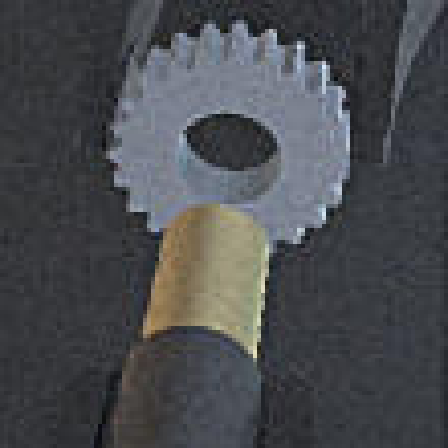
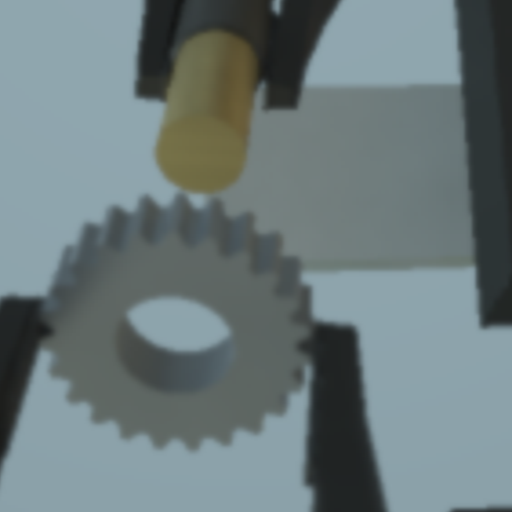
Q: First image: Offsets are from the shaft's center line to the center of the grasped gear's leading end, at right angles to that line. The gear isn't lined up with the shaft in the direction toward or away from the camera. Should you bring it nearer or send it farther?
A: Nearer
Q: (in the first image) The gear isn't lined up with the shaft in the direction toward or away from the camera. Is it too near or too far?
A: Too far
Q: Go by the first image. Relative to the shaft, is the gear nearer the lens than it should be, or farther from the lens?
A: Farther
